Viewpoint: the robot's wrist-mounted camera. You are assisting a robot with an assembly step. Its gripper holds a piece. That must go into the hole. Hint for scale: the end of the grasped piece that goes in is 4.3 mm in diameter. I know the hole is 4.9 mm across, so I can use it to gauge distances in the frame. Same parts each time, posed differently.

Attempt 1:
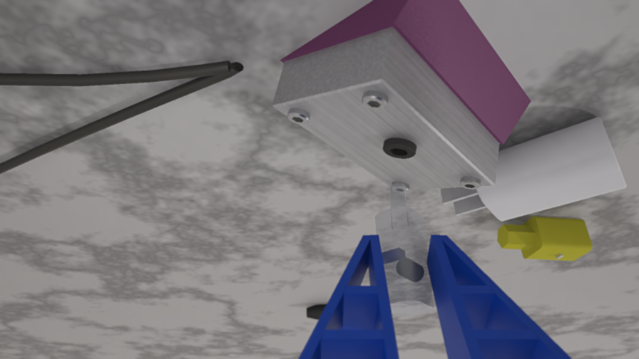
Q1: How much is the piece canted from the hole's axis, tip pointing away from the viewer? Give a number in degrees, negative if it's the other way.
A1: 11
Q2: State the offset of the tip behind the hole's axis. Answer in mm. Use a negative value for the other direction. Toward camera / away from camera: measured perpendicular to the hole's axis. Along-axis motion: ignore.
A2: 0.2
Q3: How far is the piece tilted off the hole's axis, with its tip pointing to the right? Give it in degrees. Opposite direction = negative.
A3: -13
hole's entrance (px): (398, 152)

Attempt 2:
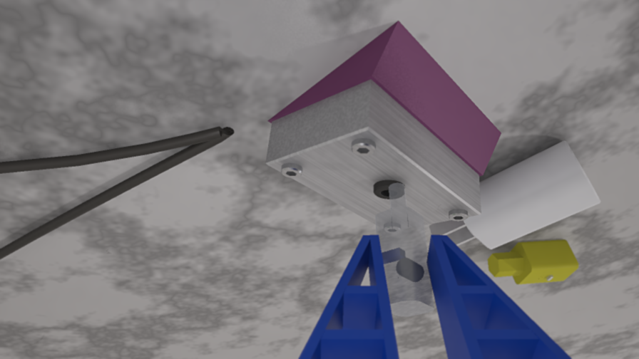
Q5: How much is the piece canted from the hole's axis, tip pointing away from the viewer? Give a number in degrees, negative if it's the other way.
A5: 5
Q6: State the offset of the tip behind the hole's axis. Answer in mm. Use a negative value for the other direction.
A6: -11.0
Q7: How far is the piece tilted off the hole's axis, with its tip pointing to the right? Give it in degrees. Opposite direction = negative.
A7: -5
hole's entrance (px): (389, 193)

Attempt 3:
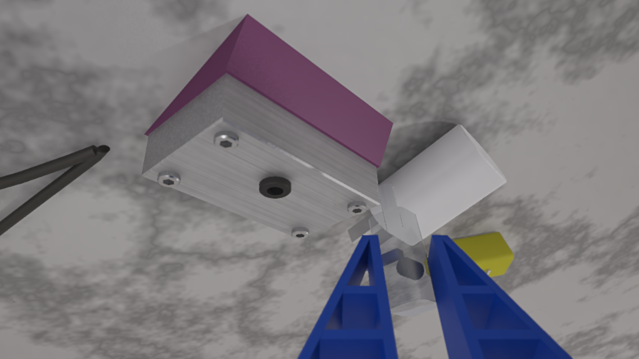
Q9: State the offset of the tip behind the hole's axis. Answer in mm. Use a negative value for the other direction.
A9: -6.6
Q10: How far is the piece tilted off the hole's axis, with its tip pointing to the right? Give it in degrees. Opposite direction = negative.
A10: -6
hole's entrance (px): (275, 191)

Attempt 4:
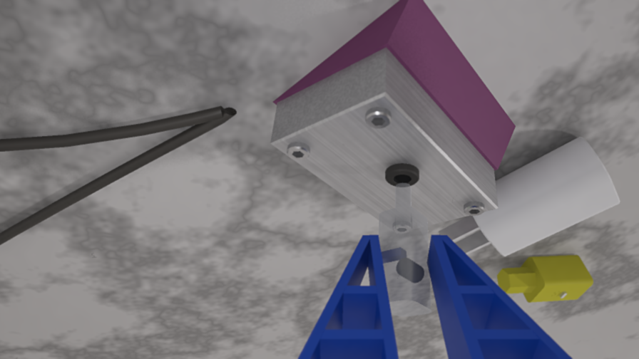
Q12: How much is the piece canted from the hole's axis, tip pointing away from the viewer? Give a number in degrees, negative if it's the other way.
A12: 0
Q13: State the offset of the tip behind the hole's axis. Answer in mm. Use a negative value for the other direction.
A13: 0.0
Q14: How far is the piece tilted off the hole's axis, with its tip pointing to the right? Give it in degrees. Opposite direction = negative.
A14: -1
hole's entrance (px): (402, 179)

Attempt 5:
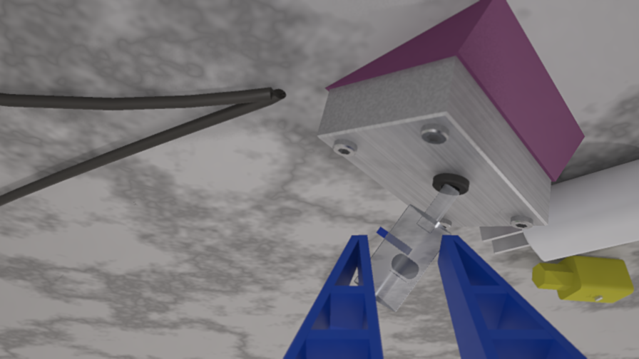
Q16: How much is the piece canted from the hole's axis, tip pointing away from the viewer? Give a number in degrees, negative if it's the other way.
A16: -13
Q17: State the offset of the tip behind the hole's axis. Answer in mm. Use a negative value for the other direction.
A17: -2.8
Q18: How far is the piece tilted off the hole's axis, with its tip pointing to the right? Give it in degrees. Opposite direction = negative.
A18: 26
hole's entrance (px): (450, 188)

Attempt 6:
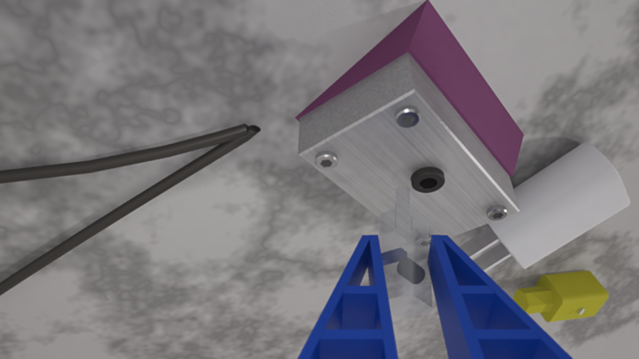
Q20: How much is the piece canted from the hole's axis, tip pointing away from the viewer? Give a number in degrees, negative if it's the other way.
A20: -2
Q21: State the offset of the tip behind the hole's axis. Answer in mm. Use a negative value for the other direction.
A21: -1.9
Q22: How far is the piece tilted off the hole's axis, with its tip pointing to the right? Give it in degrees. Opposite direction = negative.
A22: 5
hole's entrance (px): (428, 183)

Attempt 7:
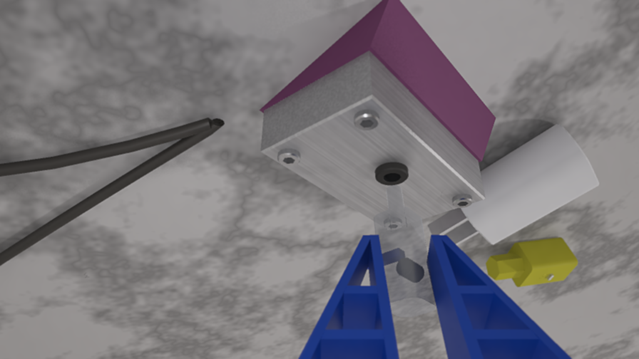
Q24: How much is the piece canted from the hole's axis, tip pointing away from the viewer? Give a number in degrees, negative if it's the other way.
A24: 3
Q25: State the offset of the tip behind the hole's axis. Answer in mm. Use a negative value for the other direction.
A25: -1.1
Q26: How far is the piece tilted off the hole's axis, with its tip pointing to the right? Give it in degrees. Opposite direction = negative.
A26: -2
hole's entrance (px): (392, 177)

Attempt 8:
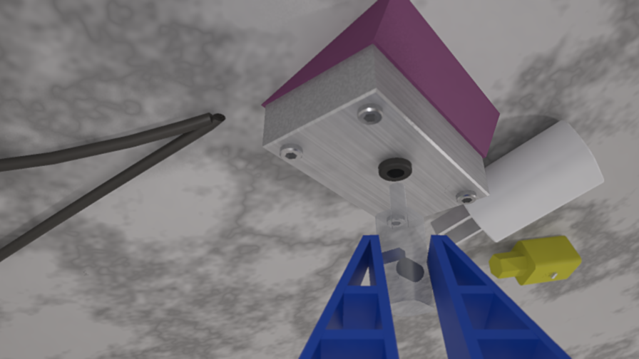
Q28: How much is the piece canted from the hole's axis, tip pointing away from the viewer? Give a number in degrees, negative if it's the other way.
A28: 0
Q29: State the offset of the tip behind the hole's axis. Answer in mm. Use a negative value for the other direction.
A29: 0.0
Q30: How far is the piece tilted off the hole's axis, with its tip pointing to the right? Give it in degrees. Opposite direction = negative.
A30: 0
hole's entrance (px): (395, 173)
